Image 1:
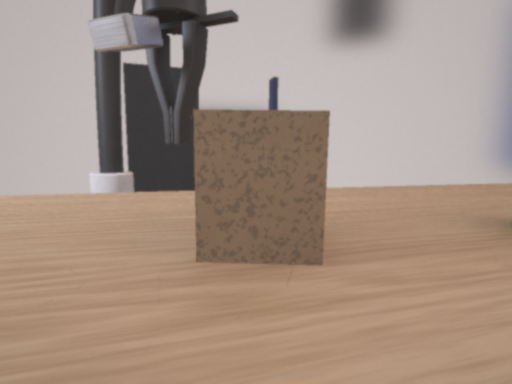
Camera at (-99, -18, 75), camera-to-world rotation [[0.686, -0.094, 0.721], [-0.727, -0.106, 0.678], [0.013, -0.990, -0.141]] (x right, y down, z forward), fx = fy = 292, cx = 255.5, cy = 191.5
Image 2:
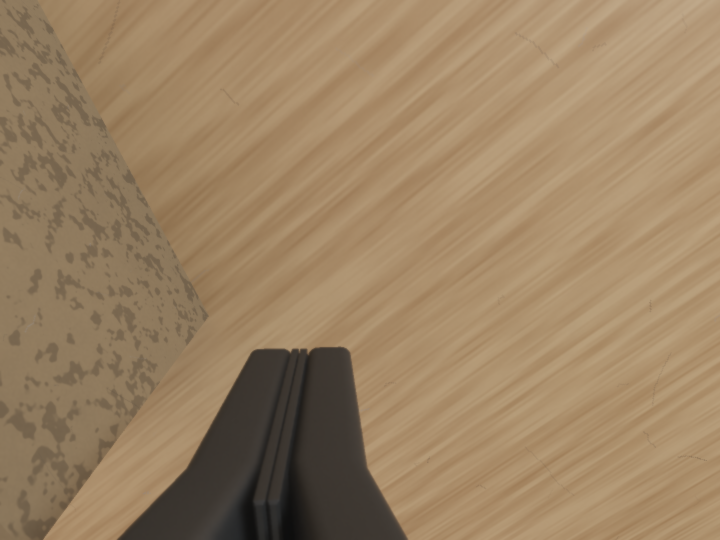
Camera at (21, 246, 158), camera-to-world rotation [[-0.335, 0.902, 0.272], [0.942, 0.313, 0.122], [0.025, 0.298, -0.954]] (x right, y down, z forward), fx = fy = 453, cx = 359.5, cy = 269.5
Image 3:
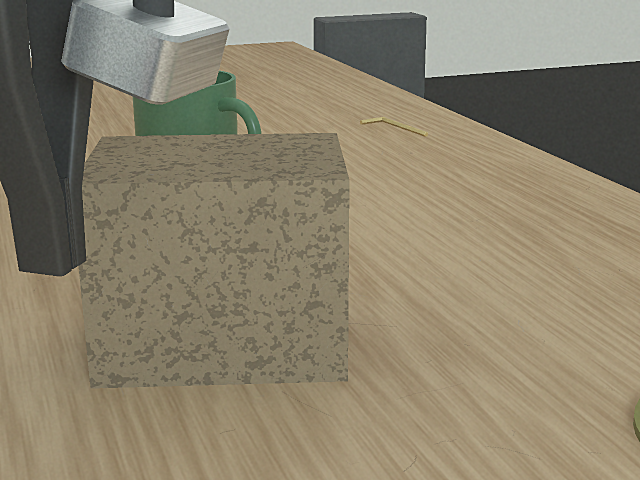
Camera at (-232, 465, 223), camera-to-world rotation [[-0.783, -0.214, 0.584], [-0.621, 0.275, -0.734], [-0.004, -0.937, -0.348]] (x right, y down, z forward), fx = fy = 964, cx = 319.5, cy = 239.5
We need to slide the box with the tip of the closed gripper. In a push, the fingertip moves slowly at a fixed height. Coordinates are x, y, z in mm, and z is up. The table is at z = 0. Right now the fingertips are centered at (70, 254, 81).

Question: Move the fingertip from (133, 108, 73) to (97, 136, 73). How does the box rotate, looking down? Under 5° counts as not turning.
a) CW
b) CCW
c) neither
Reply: c
